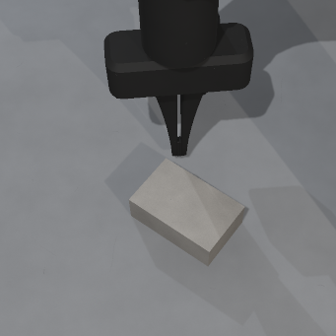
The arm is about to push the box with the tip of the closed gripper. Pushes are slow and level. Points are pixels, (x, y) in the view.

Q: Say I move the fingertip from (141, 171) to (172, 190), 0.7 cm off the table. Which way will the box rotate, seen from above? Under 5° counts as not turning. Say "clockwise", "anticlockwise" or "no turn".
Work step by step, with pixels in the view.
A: In the view, it goes mostly right.
The center of mass is at (186, 211).
The push's line passes above the center of mass.
Pushing right, above the center of mass, turns it clockwise.
Answer: clockwise
